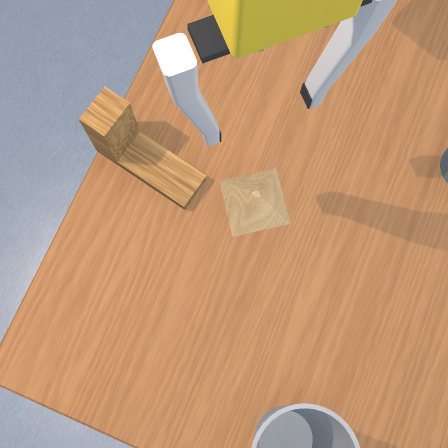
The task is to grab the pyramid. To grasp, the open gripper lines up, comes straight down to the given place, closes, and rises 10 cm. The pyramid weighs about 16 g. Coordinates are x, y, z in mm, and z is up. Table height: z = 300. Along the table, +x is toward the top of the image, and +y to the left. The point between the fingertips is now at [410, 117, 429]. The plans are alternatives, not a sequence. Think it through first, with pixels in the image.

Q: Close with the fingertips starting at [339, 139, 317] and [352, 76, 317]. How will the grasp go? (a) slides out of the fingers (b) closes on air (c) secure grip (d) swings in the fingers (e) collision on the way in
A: Open fingertips: [226, 245] and [300, 231]
Their height above the table: 17 mm
Way in: clear.
Between the pads: nothing. They close 19 mm to the side of it.
Answer: b

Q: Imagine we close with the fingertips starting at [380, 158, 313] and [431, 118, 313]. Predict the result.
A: Open fingertips: [204, 200] and [250, 145]
Their height above the table: 13 mm
Way in: clear.
Between the pads: nothing. They close 5 mm short of it.
Answer: The fingers miss it, and close on air.
